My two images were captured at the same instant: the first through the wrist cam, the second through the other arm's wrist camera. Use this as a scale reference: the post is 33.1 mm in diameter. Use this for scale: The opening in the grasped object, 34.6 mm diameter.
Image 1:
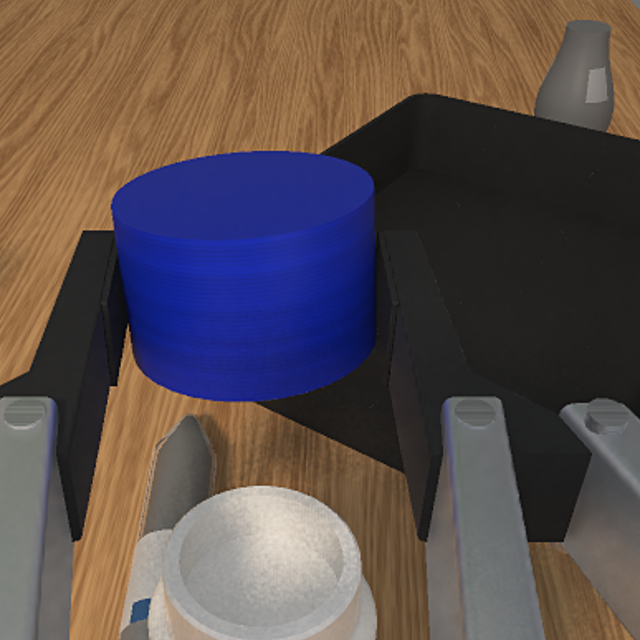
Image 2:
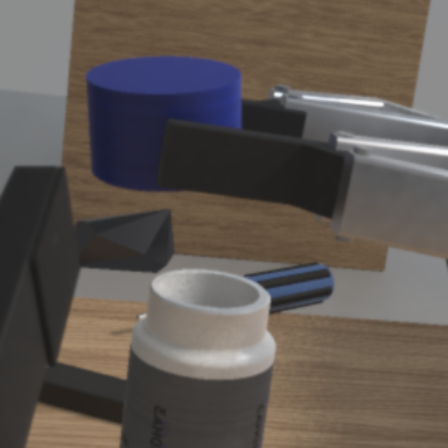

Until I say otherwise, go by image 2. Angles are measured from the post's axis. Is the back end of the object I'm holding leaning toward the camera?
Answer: Yes.
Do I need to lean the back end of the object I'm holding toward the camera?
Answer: No.
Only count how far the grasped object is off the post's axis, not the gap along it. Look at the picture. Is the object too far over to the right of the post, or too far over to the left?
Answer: left
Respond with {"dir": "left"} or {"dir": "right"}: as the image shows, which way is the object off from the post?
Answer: {"dir": "left"}
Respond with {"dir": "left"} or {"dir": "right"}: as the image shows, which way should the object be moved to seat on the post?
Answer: {"dir": "right"}
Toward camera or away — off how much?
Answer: 3 mm toward the camera.
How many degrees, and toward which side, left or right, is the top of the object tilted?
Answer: 7 degrees, left
